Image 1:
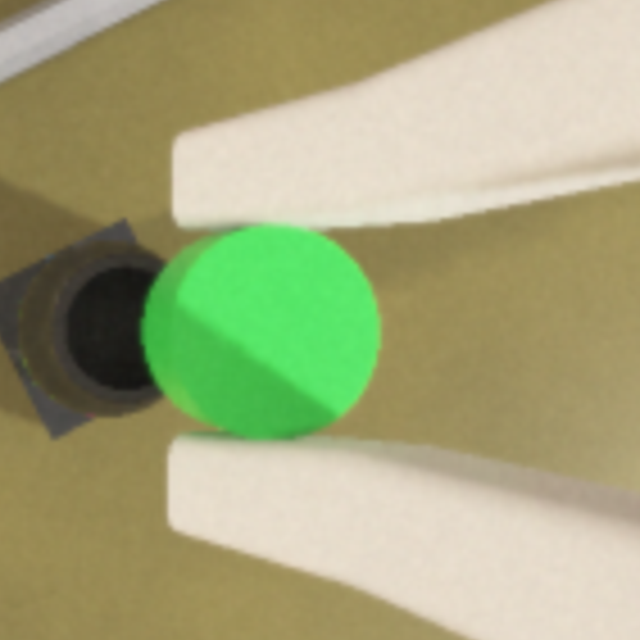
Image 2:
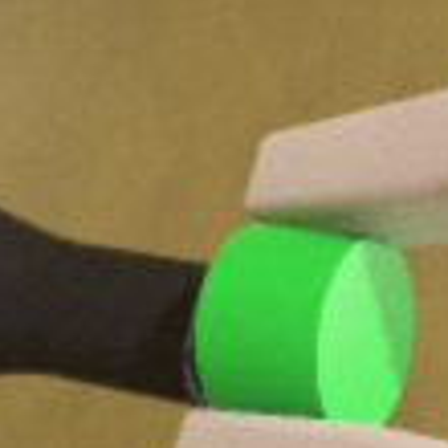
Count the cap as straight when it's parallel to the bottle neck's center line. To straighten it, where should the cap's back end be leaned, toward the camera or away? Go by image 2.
It should be leaned away from the camera.
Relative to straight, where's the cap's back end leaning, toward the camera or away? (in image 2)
It's leaning toward the camera.
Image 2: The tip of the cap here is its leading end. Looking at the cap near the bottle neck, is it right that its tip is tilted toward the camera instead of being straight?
No
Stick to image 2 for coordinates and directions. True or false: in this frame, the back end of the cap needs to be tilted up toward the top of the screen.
False
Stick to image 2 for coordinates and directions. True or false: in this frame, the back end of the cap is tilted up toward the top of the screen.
True
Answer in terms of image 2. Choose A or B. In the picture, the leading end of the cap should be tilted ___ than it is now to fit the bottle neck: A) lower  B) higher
B
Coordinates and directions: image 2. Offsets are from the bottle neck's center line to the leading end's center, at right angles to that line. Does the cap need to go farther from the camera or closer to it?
Farther from the camera, by 10.4 mm.
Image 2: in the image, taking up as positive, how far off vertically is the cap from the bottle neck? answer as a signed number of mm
+2.1 mm
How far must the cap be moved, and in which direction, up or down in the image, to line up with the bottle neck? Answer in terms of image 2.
2.1 mm down
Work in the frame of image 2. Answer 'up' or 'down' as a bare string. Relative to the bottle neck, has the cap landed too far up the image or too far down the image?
up
